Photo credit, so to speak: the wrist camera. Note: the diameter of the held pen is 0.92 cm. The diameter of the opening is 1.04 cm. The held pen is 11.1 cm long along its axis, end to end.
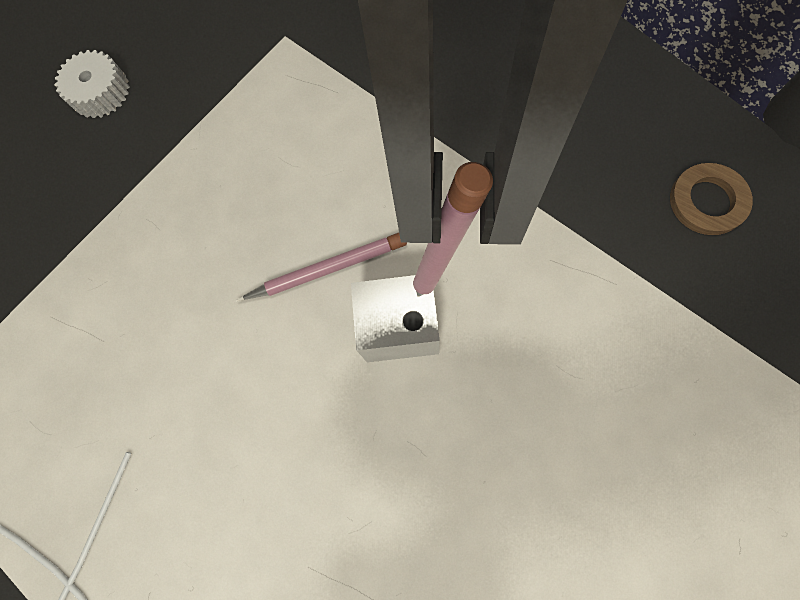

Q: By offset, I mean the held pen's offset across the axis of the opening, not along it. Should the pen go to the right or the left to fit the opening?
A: It should go to the left.
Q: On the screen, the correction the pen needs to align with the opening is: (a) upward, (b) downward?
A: (b) downward
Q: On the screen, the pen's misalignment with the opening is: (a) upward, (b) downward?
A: (a) upward
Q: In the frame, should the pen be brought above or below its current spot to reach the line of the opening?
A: Below
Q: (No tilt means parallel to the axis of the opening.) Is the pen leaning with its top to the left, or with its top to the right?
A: Top to the right
